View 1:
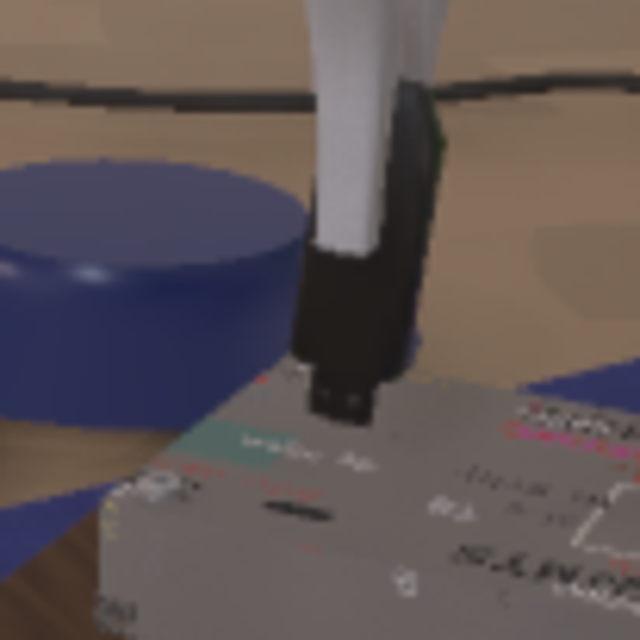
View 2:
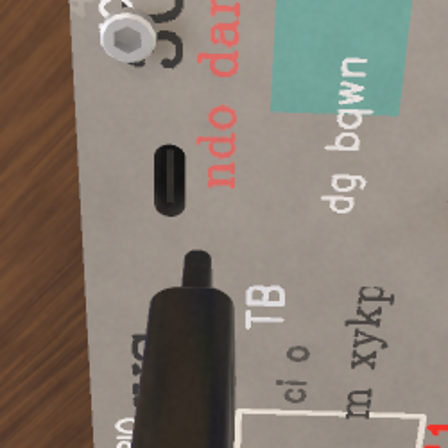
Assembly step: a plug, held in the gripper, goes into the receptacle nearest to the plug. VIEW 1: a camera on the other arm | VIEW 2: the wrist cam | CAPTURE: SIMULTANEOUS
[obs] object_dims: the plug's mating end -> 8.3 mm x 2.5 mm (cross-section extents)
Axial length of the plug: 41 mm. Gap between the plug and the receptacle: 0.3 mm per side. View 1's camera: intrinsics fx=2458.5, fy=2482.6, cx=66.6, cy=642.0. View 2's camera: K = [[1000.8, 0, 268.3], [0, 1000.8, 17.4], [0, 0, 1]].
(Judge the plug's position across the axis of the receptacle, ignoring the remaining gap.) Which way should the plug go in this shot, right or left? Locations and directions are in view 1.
It should go left.
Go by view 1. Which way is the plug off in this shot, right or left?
It's off to the right.
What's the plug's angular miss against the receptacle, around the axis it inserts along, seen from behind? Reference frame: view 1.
2 degrees counterclockwise
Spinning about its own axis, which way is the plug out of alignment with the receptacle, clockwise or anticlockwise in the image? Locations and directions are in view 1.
It's out anticlockwise.
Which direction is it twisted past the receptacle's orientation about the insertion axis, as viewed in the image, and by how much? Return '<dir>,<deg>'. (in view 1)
counterclockwise,2
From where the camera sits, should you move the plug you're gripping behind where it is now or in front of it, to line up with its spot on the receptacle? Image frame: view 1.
In front
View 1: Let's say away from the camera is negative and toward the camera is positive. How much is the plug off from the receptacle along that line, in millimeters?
-2.5 mm
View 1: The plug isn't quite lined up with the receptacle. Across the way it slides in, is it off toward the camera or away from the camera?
away
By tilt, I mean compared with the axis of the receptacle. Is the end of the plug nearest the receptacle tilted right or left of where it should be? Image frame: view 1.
left
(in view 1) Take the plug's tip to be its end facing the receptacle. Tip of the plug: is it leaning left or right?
Left.
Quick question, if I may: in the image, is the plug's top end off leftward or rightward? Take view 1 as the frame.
It is off 4° rightward.
